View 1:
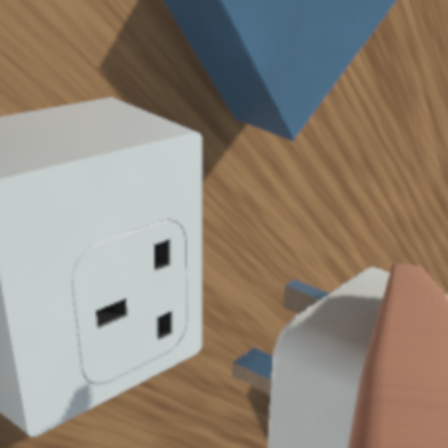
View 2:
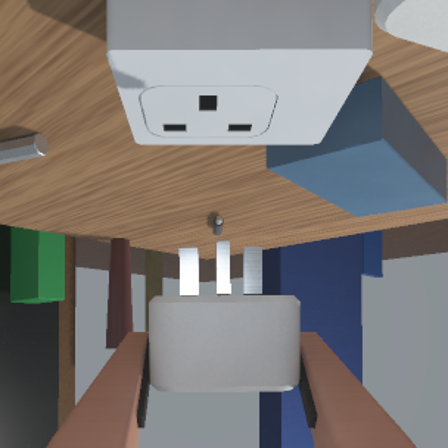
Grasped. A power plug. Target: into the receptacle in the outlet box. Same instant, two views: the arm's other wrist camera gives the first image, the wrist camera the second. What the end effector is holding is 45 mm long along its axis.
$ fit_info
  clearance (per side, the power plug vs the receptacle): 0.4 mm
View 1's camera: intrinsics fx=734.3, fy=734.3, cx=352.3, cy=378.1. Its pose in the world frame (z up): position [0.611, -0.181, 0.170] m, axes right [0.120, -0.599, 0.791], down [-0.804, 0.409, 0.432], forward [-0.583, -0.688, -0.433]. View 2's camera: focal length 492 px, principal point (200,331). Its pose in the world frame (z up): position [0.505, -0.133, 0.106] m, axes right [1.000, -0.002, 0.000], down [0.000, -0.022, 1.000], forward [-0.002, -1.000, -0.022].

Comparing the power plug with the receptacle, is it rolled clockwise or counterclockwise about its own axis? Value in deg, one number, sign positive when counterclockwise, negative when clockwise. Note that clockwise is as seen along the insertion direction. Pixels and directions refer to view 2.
-0.1

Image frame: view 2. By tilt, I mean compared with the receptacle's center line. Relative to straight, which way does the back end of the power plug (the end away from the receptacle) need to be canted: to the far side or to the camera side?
Camera side

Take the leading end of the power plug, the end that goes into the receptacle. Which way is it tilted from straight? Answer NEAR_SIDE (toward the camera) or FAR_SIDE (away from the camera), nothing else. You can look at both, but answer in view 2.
NEAR_SIDE

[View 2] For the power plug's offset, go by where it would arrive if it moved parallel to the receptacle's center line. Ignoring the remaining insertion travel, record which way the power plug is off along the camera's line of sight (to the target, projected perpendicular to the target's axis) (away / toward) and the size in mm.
Away, 4.1 mm

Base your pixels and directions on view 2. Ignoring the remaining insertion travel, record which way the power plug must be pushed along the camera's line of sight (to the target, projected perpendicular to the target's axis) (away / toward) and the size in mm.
Toward, 4.1 mm

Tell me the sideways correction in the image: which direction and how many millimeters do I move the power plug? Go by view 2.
Left, 4.5 mm

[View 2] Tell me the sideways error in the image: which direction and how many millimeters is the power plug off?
Right, 4.5 mm

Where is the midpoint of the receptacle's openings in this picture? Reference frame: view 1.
(135,303)

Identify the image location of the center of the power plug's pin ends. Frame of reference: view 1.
(261,347)

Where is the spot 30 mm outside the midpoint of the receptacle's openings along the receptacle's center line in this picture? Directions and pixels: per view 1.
(216,350)

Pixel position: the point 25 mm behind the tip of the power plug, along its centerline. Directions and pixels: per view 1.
(349,387)

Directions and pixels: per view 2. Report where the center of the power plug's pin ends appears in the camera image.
(221,244)

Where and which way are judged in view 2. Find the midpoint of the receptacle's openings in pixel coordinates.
(207,114)

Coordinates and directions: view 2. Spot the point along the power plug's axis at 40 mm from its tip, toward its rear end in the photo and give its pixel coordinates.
(222,365)

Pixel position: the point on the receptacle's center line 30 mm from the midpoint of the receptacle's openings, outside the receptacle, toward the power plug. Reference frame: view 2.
(207,207)

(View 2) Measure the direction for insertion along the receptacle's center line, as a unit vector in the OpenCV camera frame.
[0.00, -1.00, 0.02]

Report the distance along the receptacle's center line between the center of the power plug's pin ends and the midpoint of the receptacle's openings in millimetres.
41.0 mm

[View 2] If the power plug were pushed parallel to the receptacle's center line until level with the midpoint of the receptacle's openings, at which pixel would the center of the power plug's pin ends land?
(221,120)

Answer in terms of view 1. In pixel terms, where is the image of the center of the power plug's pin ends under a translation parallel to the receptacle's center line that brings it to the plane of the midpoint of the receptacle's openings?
(146,283)
